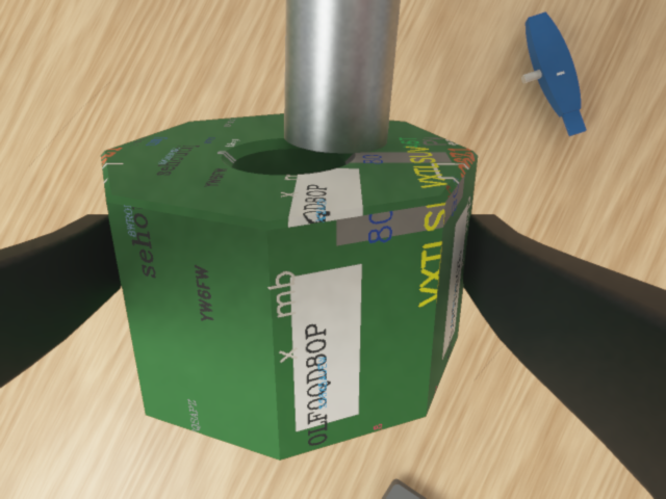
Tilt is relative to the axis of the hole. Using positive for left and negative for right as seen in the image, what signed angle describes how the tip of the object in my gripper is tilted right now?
3°
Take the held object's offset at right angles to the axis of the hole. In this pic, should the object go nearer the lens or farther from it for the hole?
Nearer
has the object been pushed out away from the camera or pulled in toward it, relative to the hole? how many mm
pushed out away from the camera, 10.1 mm
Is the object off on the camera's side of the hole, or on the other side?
the other side
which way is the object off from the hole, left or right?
right
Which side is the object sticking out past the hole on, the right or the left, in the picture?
right
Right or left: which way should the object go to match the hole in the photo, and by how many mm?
Left, 10.1 mm
